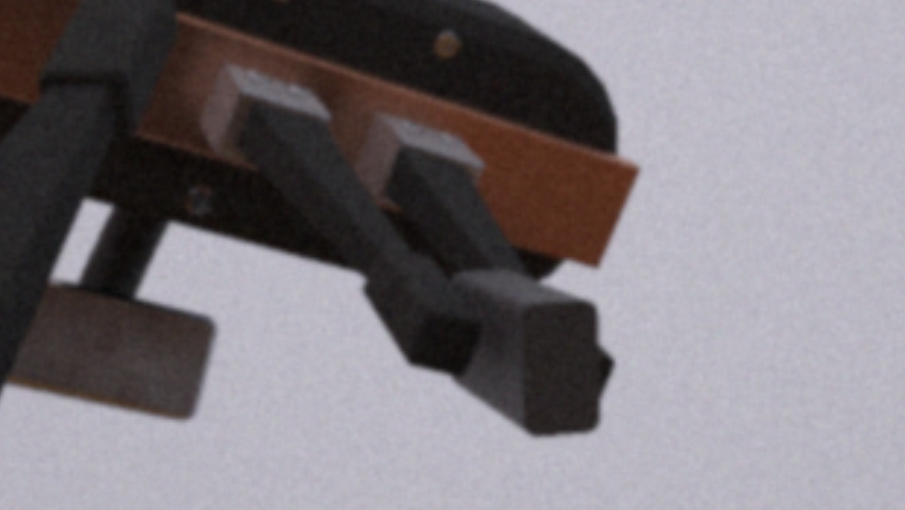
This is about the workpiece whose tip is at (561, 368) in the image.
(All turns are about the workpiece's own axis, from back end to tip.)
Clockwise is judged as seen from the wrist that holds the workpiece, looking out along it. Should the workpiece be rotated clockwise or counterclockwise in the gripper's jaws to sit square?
Counterclockwise
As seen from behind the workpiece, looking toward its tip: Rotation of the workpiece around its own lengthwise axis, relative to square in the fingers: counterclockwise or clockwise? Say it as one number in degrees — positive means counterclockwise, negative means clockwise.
-18
